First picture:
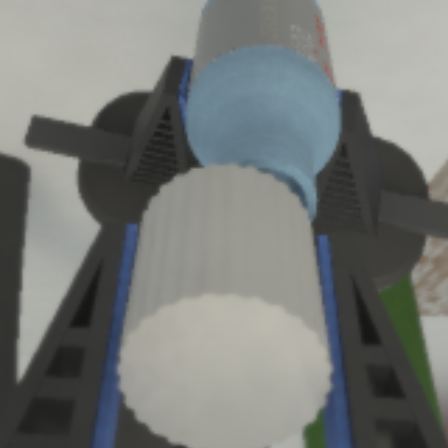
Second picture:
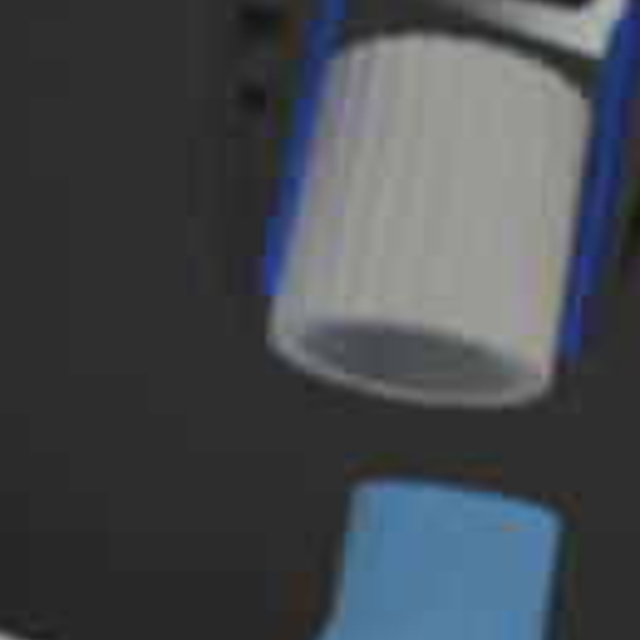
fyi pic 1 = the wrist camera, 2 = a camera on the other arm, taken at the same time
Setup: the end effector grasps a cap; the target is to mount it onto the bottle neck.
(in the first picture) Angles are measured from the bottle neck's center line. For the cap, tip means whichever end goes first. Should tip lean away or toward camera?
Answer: toward
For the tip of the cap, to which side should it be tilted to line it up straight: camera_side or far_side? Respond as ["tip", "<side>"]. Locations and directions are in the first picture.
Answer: ["tip", "camera_side"]
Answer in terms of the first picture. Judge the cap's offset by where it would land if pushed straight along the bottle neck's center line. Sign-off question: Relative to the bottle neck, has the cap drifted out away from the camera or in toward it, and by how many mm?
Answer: In toward the camera, 3.3 mm
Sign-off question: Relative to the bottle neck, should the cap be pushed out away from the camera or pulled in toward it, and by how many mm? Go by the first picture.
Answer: Out away from the camera, 3.3 mm
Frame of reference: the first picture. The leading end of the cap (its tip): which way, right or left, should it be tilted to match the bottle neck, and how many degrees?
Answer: Right, 2°
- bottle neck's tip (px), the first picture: (263, 204)
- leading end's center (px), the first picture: (225, 235)
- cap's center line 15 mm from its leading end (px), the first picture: (224, 322)
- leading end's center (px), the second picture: (406, 364)
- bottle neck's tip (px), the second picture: (456, 503)
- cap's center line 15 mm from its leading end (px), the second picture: (439, 191)
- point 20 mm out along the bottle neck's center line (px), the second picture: (494, 257)
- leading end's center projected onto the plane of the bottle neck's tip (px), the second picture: (385, 495)
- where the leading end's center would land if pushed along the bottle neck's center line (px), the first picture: (228, 184)
